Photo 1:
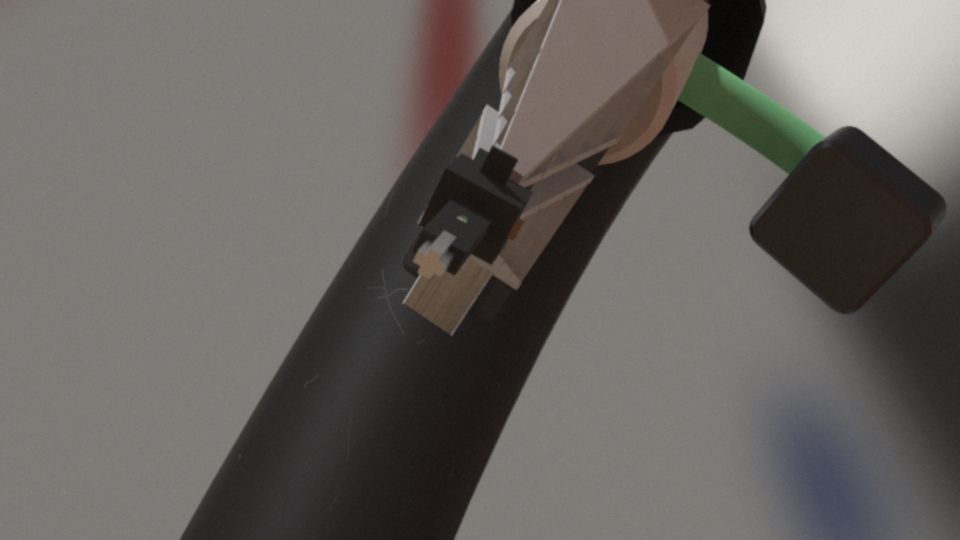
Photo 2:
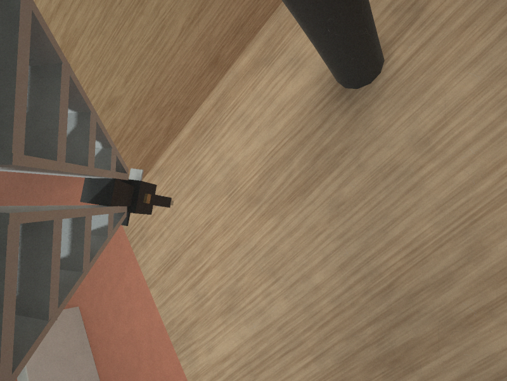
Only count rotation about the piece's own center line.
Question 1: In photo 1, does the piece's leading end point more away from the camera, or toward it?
toward

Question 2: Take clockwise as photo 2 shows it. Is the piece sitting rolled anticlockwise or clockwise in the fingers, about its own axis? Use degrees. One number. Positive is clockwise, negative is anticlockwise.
5

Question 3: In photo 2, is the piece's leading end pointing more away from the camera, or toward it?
away

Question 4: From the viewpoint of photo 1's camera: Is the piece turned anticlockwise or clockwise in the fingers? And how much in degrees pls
5° anticlockwise
